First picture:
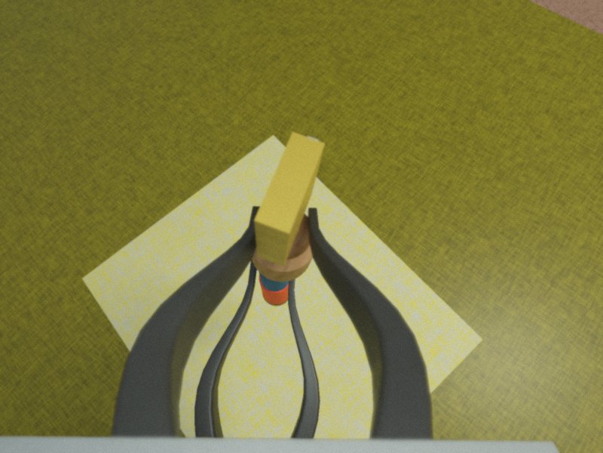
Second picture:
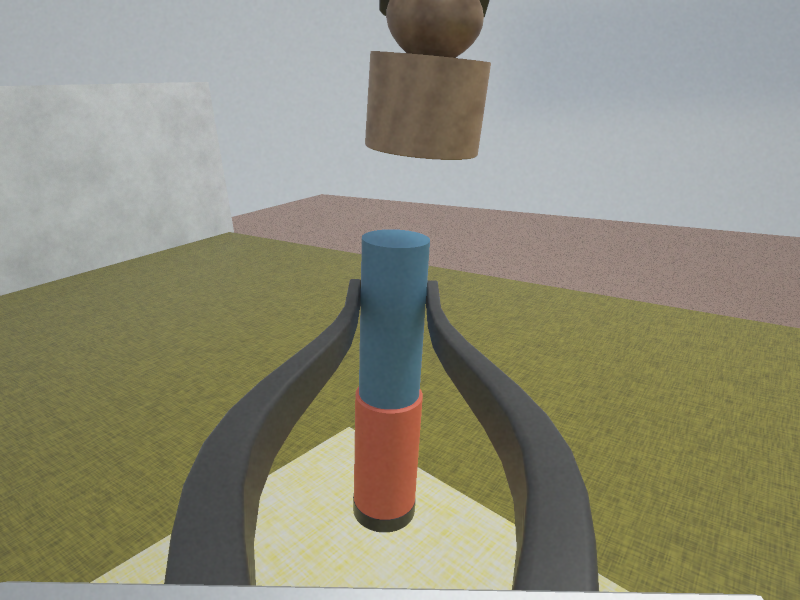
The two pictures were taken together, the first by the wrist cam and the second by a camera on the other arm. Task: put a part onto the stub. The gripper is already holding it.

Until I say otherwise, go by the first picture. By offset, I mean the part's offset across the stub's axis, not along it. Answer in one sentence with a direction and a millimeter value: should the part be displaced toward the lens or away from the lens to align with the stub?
It should be displaced 6.5 mm away from the lens.
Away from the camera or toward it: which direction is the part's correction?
Away from the camera.
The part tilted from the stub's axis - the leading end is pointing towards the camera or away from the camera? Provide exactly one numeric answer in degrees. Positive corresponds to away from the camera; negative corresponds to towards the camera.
2
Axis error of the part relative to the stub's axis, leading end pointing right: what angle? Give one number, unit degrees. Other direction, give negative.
-2
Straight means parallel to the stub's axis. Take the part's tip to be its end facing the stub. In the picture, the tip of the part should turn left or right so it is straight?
right
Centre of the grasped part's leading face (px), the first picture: x=281, y=251
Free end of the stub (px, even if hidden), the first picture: x=273, y=254
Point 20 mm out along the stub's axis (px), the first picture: x=272, y=242
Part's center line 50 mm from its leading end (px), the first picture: x=286, y=214
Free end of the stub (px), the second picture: x=395, y=238
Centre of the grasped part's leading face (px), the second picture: x=421, y=149
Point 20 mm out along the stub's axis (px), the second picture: x=399, y=166
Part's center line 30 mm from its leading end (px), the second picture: x=434, y=18
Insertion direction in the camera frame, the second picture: [-0.05, 0.92, 0.38]
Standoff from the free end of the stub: 25.4 mm
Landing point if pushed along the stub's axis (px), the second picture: x=415, y=244
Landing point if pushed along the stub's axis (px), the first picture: x=282, y=265
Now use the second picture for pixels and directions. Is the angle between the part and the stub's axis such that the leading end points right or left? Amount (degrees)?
Left, 2°
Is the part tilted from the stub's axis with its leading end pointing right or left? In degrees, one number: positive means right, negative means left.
-2
